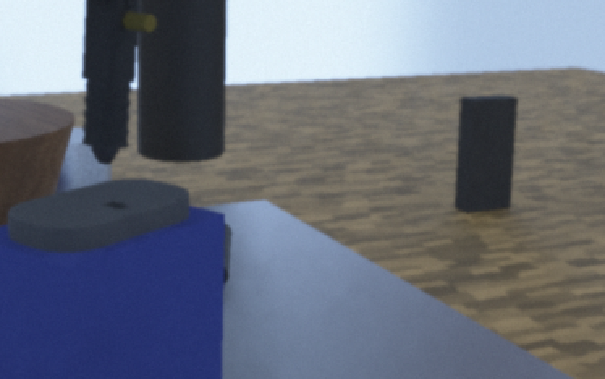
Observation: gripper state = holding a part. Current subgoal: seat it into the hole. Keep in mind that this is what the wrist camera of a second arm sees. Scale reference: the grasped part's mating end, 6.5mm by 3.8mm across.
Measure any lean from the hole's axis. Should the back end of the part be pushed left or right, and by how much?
Left, 3°
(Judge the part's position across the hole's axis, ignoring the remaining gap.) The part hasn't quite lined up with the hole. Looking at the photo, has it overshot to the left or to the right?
It has overshot to the left.
